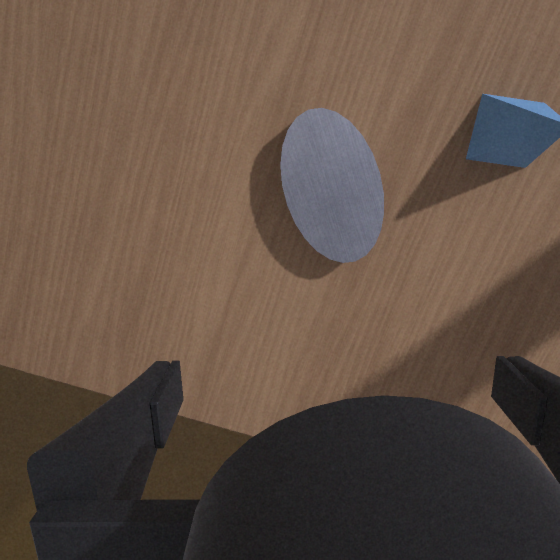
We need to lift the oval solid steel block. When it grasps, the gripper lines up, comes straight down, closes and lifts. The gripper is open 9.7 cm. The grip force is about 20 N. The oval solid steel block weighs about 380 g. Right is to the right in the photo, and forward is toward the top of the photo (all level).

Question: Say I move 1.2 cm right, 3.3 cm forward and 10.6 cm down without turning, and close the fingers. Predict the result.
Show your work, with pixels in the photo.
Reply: Open fingertips: (247, 222) and (432, 218)
Their height above the table: 0.9 cm
Way in: clear.
The fingers overlap it by 0.7 cm from their tips.
Width at the pads: 4.7 cm
Once gripped, the pads press on it about 10° from head-on.
Weight: about 380 g
Center of mass: (331, 187), 1.7 cm horizontally from the middle of where it's gripped
The pads can hold that.
Answer: It's held firmly, and lifts cleanly.
